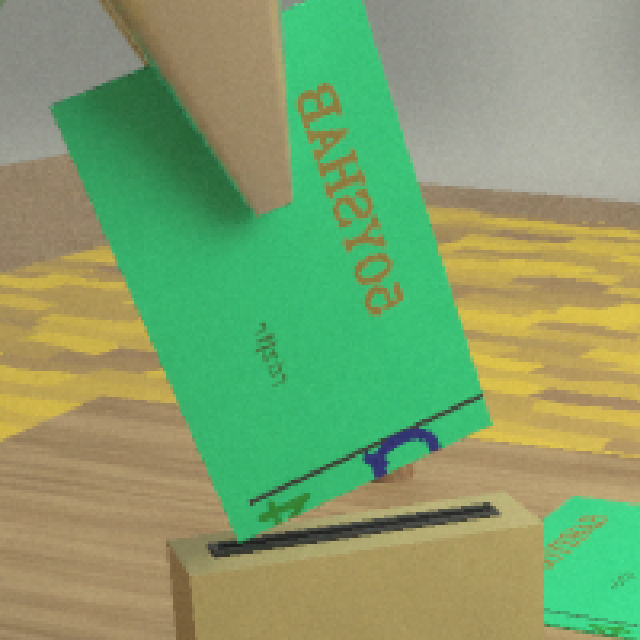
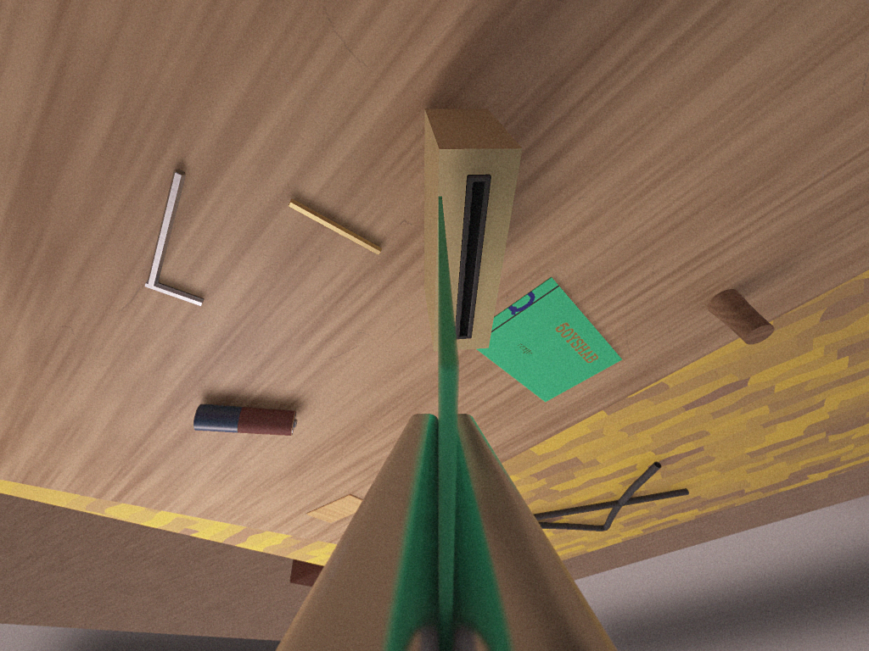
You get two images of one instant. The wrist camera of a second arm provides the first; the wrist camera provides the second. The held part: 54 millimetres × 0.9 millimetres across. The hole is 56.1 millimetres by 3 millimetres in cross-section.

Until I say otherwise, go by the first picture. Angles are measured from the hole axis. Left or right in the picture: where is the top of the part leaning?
Left
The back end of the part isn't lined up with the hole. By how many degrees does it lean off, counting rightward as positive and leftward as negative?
-15°
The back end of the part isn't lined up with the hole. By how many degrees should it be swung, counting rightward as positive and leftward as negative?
+15°
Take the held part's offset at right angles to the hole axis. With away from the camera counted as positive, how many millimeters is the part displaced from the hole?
-10.9 mm
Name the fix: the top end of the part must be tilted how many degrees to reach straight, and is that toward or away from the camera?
12 degrees away from the camera
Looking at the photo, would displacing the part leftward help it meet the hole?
Yes
